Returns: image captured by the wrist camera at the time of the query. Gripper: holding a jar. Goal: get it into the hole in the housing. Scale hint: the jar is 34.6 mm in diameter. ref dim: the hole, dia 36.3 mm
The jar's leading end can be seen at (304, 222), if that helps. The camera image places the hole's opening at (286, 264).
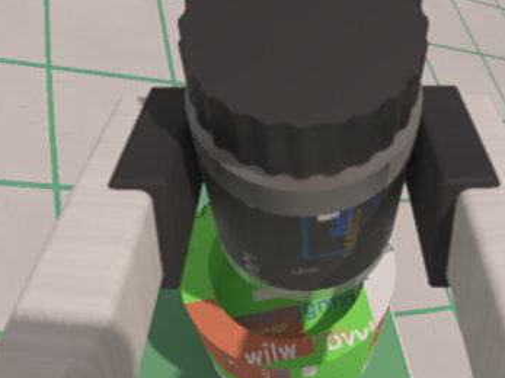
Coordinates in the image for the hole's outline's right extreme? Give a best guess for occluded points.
(365, 261)

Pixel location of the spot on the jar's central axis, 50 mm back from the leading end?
(303, 66)

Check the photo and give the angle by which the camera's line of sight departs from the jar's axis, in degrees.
26 deg

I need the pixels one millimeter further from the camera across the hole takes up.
4.0

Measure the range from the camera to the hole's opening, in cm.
16.2 cm

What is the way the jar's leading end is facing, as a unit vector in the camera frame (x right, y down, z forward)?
[0.01, 0.63, 0.78]

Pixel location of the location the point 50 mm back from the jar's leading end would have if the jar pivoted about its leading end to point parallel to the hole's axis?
(304, 65)

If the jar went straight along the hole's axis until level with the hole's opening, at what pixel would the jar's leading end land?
(304, 266)

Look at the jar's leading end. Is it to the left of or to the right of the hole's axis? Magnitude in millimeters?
right, 4 mm

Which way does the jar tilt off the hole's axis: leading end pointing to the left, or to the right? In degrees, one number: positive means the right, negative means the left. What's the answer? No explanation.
0

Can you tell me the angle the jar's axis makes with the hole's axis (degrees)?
0 deg
